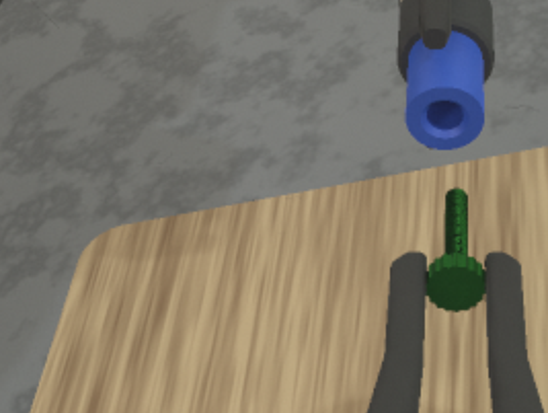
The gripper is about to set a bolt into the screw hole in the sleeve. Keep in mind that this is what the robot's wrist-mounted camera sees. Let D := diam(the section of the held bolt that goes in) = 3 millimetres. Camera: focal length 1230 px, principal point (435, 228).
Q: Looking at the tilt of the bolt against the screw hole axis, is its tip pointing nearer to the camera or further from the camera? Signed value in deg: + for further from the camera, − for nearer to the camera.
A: 5
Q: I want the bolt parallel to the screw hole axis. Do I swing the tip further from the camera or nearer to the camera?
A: nearer
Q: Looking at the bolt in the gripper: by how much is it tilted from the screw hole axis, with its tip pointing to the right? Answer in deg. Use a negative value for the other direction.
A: 0
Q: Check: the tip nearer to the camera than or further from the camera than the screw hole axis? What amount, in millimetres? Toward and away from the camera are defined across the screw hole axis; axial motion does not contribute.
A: 11.6 mm further
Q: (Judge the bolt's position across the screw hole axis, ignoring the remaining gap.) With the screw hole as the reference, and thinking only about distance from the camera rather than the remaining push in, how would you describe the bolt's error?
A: Further from the camera than the target
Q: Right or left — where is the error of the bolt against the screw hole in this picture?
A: Right
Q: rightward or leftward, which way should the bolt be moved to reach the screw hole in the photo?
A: leftward
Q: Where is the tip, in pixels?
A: (456, 196)
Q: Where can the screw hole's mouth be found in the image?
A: (444, 119)
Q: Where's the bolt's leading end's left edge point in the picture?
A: (445, 196)
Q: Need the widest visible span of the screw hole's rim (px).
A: 37
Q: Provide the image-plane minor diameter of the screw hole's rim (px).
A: 29
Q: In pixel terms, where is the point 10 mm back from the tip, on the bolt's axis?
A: (456, 244)
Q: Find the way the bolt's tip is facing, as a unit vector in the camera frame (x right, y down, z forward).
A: [0.02, -0.61, 0.79]
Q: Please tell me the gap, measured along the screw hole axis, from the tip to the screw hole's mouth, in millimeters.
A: 1.3
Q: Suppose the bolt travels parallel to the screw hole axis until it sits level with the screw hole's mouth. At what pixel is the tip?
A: (456, 190)
